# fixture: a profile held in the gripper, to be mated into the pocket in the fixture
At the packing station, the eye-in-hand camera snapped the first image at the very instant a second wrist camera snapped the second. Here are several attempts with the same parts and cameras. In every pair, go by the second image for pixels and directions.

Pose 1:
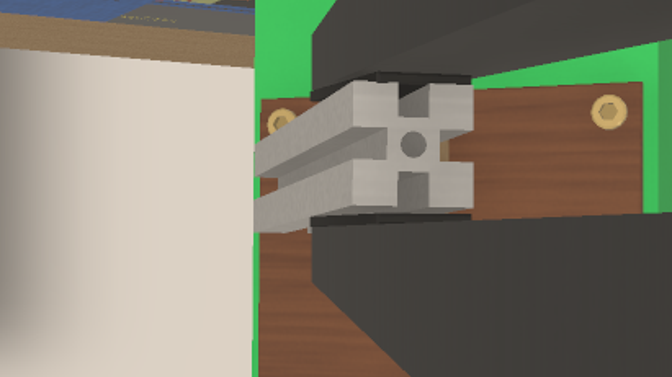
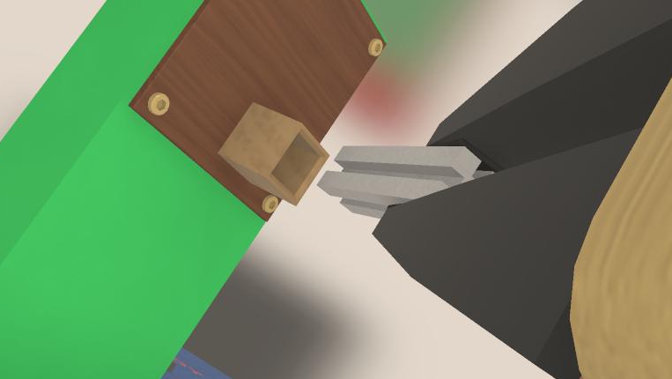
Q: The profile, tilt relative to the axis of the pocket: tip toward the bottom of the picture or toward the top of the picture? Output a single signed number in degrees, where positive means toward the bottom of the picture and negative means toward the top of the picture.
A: 7
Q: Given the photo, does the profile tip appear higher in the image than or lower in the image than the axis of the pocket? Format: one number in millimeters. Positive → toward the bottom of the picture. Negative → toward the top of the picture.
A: -2.6
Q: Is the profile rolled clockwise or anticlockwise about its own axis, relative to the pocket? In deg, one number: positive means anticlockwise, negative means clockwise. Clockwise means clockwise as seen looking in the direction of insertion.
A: 0
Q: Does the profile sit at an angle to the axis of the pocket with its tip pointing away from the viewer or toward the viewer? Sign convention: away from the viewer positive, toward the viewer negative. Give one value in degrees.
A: 33

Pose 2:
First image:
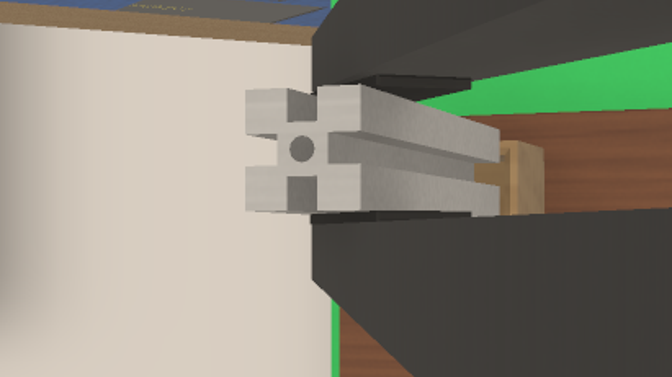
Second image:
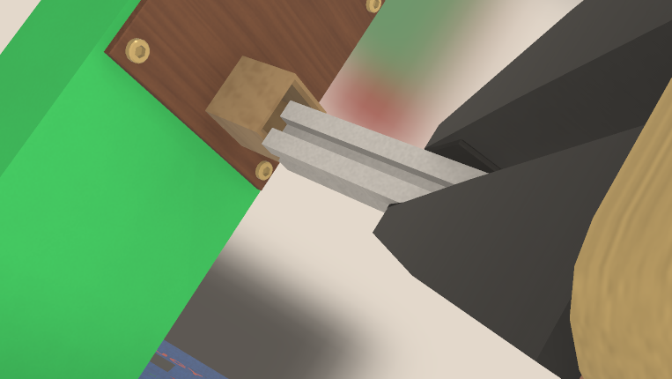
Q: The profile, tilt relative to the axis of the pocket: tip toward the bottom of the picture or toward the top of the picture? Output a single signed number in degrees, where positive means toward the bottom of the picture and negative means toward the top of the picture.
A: 0
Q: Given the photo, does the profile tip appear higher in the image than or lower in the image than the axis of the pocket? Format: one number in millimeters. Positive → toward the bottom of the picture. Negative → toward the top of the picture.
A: 4.2
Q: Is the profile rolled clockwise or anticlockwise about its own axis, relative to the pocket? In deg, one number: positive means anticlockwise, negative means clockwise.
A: 0
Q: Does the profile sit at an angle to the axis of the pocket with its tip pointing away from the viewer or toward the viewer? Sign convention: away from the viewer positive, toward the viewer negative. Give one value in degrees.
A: 0

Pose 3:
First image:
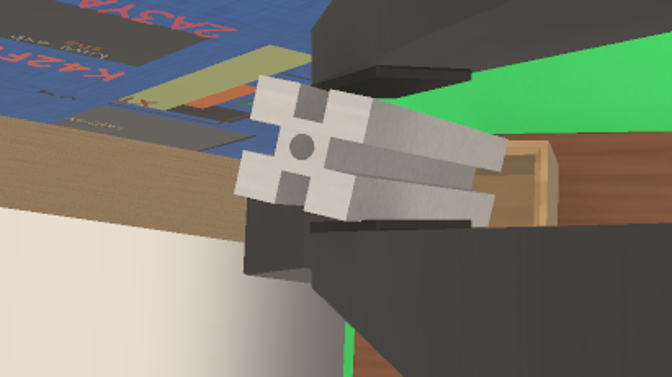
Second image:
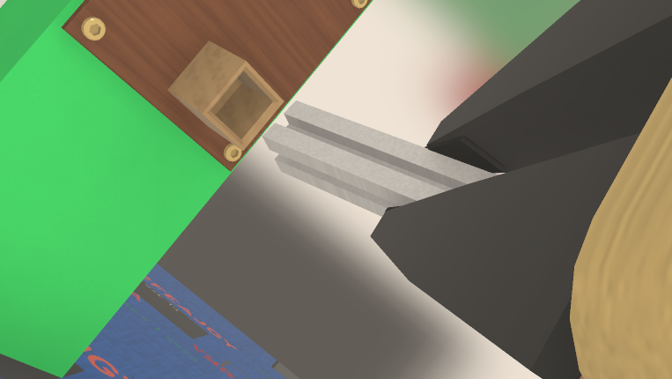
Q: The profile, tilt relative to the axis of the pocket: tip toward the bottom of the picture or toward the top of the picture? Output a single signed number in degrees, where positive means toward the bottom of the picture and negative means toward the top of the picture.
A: 7
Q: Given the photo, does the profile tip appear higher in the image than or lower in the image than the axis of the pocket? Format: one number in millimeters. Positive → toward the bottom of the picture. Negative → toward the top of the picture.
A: 0.4
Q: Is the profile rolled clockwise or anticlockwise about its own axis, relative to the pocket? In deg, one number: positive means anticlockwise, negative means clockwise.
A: -13
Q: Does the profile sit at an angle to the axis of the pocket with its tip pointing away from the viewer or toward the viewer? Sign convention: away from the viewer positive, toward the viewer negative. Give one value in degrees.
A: -7
